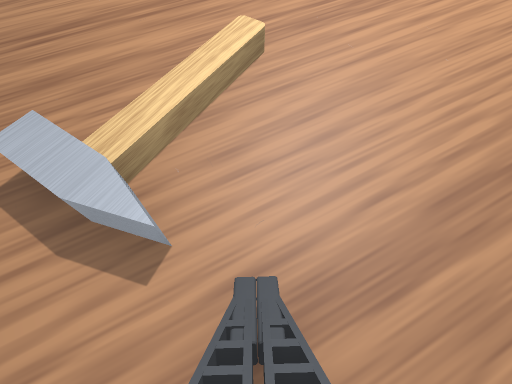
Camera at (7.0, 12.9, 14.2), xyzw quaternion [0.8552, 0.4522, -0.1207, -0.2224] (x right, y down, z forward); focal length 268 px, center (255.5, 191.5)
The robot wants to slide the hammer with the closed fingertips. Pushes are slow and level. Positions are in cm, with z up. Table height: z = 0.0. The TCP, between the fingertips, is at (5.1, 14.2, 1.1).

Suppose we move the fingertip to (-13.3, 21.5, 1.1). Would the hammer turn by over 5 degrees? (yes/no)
yes
